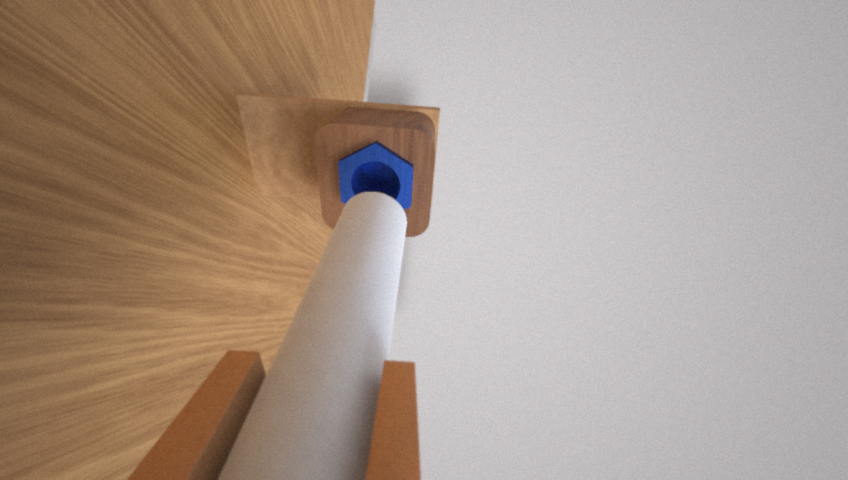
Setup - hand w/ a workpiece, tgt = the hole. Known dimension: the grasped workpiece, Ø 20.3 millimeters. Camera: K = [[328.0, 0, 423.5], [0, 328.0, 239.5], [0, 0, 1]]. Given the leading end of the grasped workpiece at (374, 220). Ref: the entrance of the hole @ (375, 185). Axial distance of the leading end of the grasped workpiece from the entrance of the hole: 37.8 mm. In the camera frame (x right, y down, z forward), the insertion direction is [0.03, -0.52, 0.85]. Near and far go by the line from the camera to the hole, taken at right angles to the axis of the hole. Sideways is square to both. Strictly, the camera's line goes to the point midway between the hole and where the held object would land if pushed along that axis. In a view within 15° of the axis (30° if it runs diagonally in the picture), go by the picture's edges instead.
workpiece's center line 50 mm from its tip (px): (334, 360)
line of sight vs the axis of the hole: 24°
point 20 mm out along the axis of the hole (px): (367, 206)
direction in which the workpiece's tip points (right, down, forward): [0.03, -0.57, 0.82]
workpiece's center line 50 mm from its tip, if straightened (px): (332, 349)

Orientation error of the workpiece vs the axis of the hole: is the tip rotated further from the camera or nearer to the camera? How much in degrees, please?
nearer, 3°

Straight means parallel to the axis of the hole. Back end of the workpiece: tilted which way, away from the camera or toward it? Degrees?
Away from the camera, 3°

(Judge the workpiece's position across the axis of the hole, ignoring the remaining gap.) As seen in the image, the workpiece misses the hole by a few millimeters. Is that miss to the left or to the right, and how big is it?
To the right, 3.9 mm

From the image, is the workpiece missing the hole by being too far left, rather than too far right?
No

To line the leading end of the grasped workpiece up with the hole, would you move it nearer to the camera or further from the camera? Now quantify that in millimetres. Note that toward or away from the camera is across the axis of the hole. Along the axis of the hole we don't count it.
further, 5.4 mm

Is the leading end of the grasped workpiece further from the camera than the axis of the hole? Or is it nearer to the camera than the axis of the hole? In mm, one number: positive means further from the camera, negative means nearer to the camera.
-5.4
